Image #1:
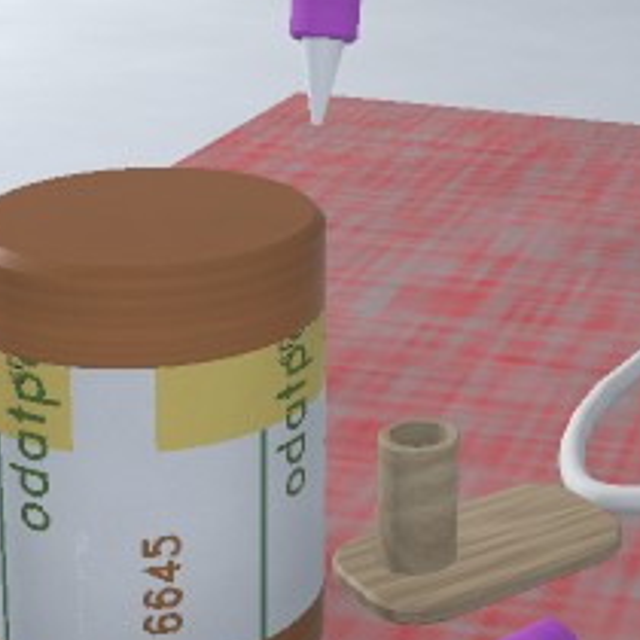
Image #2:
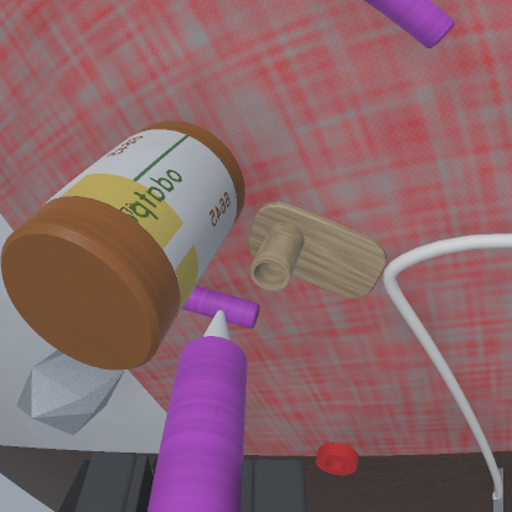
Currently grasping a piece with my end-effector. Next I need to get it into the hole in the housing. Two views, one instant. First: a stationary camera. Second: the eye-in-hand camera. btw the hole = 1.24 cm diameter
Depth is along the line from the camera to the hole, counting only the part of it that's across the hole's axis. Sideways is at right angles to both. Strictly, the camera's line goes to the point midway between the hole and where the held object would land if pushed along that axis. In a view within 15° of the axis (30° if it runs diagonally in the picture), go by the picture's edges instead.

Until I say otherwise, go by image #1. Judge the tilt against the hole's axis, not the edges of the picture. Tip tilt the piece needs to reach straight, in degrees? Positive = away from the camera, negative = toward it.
+18.4°

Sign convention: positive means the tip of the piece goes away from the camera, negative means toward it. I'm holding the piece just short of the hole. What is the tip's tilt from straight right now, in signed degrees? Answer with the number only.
-18.4

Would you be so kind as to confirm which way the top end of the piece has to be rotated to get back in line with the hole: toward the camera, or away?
Toward

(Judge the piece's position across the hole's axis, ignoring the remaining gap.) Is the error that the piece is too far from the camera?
Yes

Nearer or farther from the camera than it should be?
farther

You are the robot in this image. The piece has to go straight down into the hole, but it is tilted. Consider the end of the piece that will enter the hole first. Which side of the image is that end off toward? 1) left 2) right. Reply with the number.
1

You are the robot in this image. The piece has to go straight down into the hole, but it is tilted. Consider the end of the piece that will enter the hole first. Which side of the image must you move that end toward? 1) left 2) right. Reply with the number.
2

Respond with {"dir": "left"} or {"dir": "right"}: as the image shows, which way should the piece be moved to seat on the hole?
{"dir": "right"}
